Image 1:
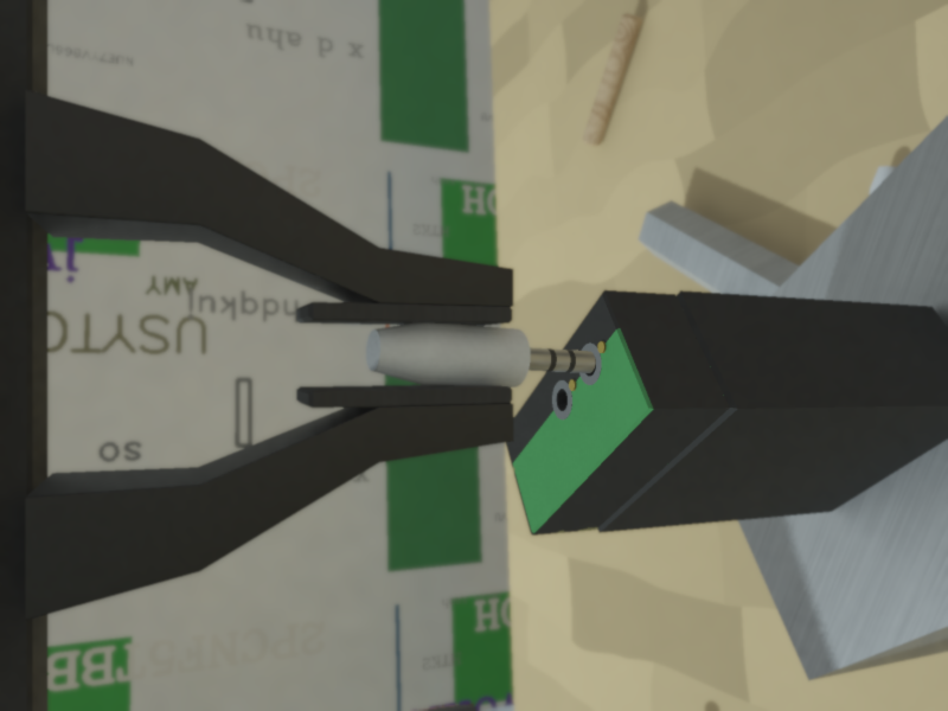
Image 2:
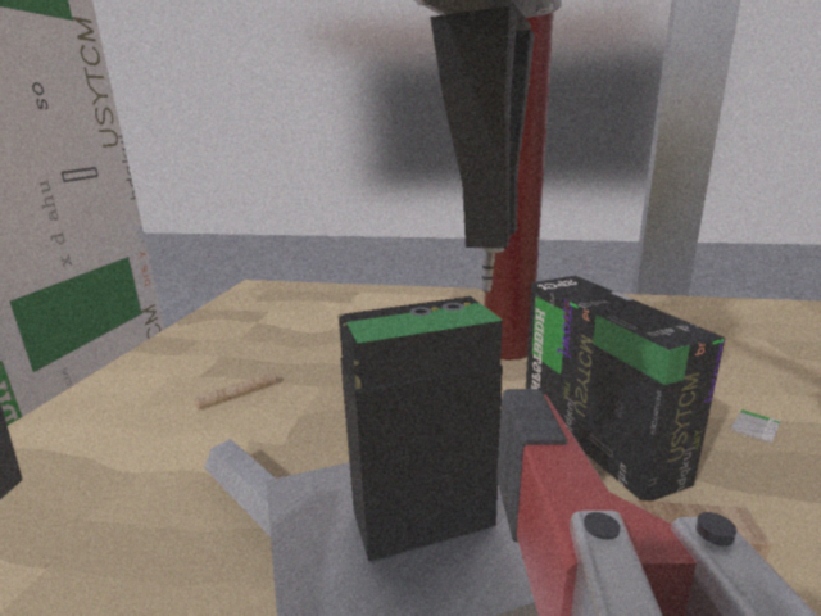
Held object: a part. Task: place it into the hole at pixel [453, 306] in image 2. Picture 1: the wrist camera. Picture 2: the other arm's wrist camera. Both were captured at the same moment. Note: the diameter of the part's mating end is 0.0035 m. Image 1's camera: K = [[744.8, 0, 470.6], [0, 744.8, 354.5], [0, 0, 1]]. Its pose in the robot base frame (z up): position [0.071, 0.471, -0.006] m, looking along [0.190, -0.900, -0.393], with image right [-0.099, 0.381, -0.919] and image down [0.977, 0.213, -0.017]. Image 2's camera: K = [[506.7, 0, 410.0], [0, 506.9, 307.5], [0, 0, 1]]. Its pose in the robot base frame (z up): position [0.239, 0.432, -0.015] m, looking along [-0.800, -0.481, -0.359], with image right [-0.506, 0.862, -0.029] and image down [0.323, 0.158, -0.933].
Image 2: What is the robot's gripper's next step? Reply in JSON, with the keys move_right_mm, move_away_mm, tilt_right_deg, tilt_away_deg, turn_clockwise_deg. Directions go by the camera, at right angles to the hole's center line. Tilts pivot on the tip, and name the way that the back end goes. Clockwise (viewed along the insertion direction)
{"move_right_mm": -10.5, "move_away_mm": 1.8, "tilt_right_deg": -4, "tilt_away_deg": -1, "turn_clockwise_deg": 0}
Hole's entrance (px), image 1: [589, 364]
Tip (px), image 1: [591, 362]
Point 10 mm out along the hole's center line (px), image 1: [539, 363]
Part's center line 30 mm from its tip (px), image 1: [415, 352]
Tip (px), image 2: [485, 290]
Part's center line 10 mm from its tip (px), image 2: [488, 260]
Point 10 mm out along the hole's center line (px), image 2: [453, 278]
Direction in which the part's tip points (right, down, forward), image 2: [-0.05, 0.94, 0.35]
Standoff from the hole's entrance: 0.64 cm
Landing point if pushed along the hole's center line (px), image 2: [485, 309]
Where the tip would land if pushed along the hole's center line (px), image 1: [625, 362]
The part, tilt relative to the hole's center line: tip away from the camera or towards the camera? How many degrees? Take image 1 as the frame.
Away, 4°
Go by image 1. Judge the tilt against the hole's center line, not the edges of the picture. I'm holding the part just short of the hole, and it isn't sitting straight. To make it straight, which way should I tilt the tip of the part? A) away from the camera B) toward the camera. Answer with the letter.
B
